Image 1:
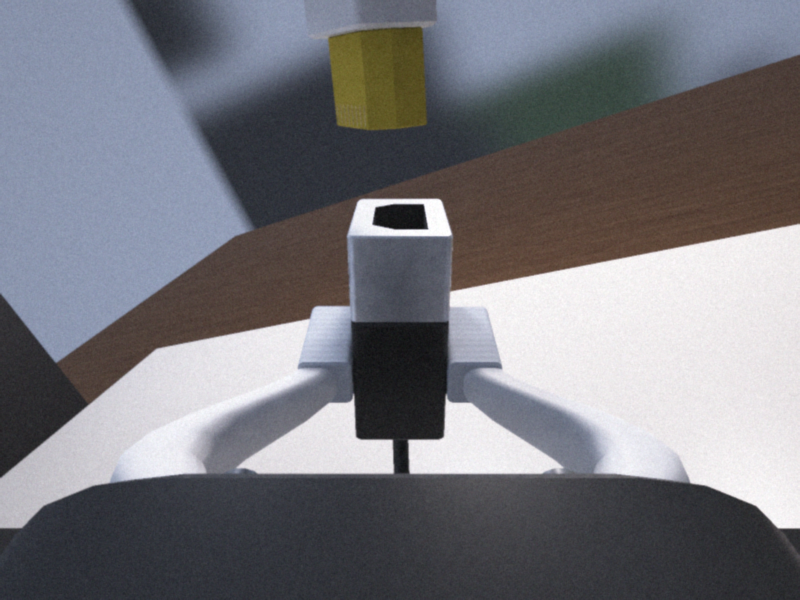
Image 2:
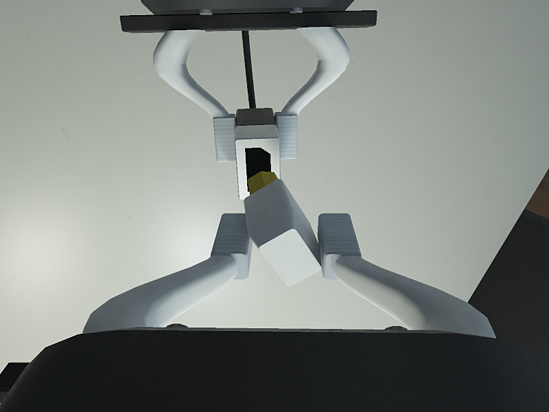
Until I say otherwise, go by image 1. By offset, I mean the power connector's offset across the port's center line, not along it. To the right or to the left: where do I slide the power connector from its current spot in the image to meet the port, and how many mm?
To the right, 4 mm
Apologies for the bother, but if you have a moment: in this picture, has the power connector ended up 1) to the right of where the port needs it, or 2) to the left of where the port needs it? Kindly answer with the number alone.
2
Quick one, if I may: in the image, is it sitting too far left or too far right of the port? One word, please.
left
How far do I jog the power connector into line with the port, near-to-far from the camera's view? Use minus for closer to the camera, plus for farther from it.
-2 mm
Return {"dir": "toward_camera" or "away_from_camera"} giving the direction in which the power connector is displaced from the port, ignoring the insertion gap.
{"dir": "away_from_camera"}
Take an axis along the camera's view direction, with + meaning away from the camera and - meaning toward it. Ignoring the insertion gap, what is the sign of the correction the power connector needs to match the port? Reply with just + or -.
-
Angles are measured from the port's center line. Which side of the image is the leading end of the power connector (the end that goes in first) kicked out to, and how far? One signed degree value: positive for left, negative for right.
-4°
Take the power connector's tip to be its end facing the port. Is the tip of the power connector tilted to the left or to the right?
The tip is tilted to the right.
